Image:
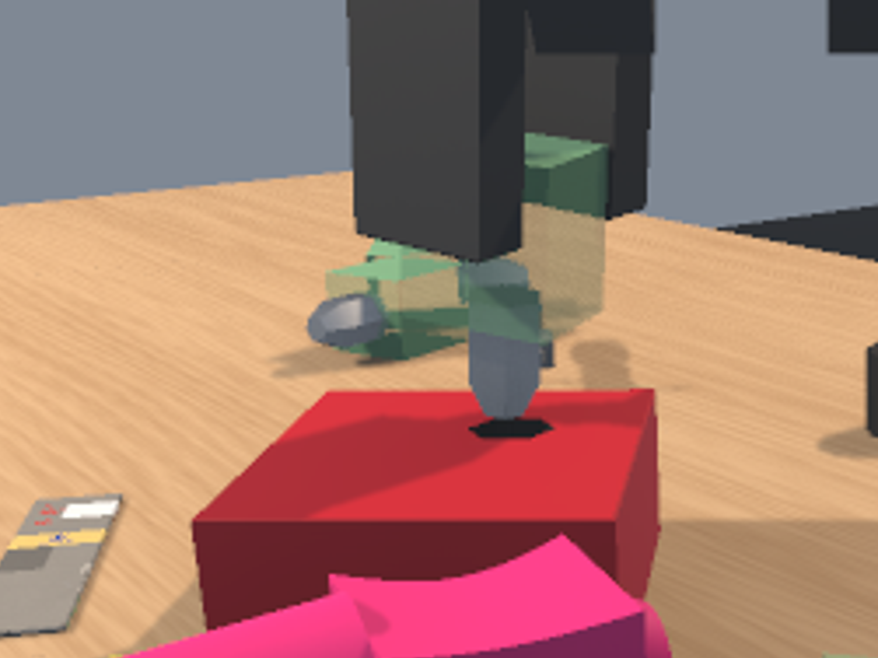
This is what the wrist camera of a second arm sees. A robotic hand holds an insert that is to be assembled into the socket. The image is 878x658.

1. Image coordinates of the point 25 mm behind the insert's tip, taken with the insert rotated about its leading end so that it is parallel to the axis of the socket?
(493, 261)
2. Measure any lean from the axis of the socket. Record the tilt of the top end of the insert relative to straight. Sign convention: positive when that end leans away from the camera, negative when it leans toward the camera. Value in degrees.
-5°
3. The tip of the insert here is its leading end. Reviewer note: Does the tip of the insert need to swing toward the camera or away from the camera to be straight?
The tip needs to swing 5° toward the camera.
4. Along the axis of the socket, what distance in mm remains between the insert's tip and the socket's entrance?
1 mm
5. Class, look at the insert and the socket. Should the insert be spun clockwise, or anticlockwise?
anticlockwise
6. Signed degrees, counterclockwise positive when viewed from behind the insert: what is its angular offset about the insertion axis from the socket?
-19
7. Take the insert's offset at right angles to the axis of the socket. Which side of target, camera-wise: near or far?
Far.
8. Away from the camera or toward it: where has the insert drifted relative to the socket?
Away from it
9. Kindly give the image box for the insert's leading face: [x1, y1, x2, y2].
[484, 404, 522, 418]
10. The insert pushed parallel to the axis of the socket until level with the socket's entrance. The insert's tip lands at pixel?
(503, 414)
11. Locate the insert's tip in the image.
(503, 411)
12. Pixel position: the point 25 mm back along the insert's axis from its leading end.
(504, 265)
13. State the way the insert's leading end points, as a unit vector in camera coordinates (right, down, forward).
[-0.07, 0.90, 0.43]
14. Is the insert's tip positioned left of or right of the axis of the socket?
Left
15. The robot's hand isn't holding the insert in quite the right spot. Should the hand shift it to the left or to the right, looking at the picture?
It should shift it to the right.
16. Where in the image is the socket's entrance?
(511, 428)
